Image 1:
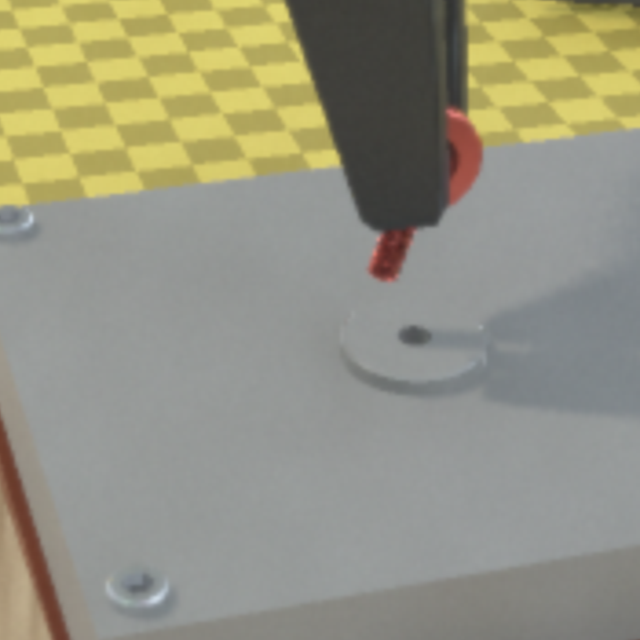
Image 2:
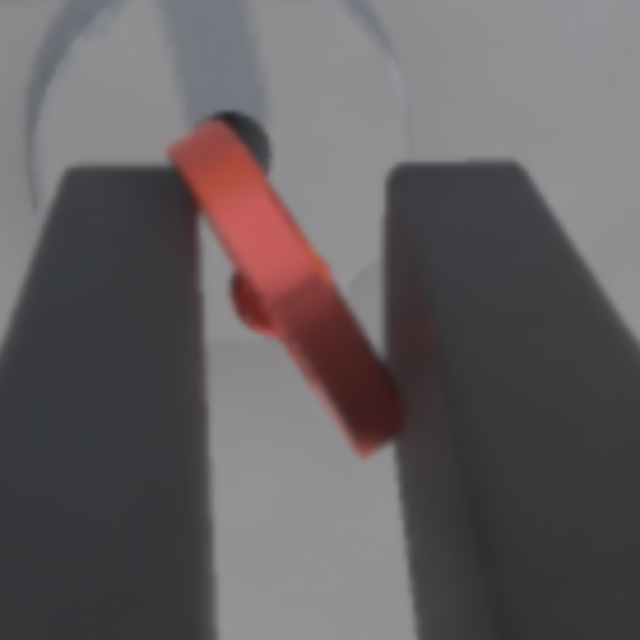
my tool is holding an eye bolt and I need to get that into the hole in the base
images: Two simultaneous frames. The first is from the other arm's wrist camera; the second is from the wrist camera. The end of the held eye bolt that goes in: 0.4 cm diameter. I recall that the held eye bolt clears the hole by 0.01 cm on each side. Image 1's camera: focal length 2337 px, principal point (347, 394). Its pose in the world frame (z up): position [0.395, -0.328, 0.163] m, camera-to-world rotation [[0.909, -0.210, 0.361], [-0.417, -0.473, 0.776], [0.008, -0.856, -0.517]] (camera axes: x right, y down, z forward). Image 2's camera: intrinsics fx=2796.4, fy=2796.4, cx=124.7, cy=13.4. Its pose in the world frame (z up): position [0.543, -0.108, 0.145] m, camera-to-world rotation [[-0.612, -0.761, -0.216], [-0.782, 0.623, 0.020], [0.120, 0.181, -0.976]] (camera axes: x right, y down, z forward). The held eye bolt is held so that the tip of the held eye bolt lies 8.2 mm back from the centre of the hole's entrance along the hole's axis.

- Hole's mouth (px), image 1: (414, 336)
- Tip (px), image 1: (381, 274)
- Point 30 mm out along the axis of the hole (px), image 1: (427, 120)
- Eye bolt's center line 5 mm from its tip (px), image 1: (395, 238)
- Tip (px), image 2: (274, 290)
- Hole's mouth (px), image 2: (227, 157)
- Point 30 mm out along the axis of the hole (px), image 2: (420, 311)
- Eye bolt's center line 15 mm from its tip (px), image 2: (288, 287)
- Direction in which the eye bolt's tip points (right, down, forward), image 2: [0.02, 0.11, 0.99]
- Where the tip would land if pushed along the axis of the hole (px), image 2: (230, 249)
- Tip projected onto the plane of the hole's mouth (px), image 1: (379, 330)
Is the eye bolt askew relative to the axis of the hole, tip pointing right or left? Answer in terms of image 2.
Right
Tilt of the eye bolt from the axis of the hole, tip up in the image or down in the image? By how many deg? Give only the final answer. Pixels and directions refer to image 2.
14° down
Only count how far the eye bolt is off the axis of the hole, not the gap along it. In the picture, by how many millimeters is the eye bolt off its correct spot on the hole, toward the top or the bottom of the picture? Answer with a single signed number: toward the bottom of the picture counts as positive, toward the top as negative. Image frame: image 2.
+4.4 mm
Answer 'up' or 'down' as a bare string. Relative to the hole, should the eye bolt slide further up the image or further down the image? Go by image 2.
up
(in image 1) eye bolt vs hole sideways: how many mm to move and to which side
4.3 mm, right
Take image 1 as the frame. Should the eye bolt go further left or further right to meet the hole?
right
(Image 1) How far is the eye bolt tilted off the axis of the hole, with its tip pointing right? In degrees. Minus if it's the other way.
-16
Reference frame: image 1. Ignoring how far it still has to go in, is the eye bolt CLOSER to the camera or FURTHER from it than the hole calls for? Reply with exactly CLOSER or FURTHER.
FURTHER
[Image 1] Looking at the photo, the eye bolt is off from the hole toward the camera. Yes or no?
No
